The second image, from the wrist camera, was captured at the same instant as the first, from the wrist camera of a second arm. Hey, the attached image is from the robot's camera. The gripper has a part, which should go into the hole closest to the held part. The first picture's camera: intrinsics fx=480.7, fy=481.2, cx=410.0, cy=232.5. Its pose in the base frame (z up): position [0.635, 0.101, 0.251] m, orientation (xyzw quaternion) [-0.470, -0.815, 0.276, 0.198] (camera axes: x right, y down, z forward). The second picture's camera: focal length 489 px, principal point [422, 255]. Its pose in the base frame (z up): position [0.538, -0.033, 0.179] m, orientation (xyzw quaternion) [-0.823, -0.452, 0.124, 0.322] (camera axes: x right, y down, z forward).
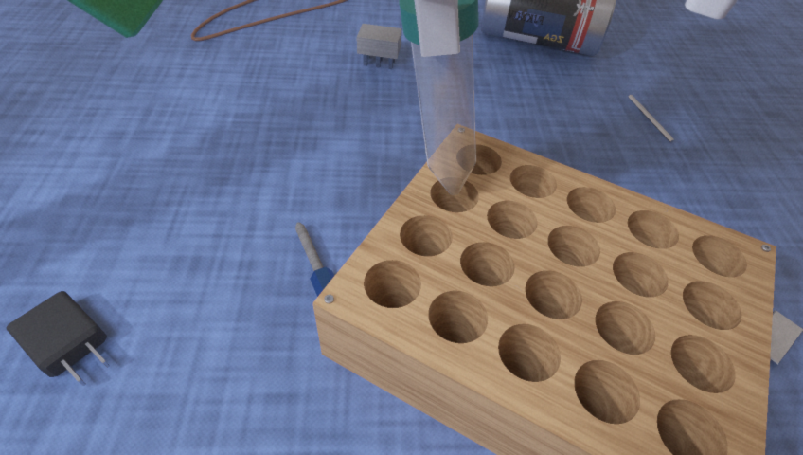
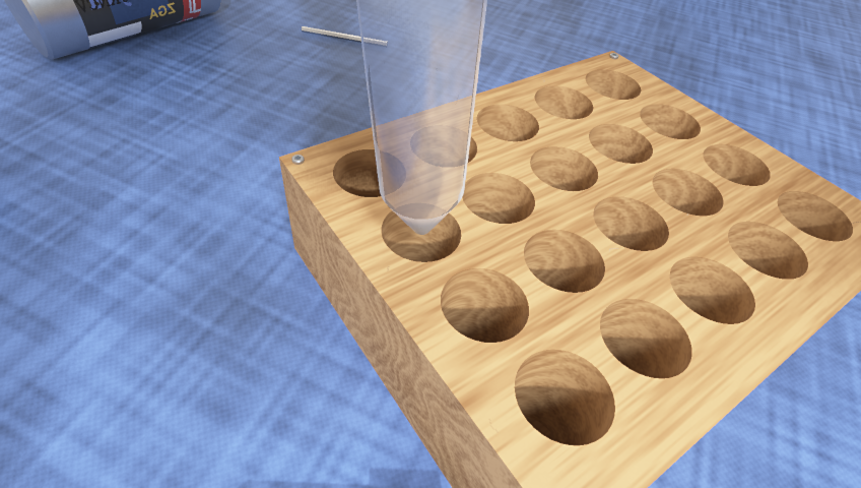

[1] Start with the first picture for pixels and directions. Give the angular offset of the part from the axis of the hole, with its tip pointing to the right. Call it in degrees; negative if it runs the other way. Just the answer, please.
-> 11
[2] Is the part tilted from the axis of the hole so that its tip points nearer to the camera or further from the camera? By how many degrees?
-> 2 deg further
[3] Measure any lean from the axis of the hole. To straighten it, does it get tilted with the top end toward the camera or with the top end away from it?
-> Top away
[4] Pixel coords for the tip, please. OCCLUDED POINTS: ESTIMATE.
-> [454, 191]
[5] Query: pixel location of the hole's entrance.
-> [454, 194]
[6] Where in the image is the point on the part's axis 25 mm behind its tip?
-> [451, 158]
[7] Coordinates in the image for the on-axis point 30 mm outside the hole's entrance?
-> [462, 154]
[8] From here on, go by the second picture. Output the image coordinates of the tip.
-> [421, 226]
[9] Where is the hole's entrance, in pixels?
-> [421, 231]
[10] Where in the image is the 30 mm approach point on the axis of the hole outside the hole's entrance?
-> [429, 163]
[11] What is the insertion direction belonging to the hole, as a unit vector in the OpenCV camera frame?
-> [-0.09, 0.64, 0.76]
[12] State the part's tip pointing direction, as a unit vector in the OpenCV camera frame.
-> [0.00, 0.50, 0.86]
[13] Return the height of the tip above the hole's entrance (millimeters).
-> 2.8
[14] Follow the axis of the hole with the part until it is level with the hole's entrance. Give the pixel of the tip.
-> [421, 232]
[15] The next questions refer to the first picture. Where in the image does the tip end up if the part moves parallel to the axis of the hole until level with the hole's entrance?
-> [453, 194]
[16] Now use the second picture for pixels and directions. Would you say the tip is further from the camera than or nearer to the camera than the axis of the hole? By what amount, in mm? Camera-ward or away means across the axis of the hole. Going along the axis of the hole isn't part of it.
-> 0.7 mm nearer
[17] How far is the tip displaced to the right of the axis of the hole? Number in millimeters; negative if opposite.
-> 0.0
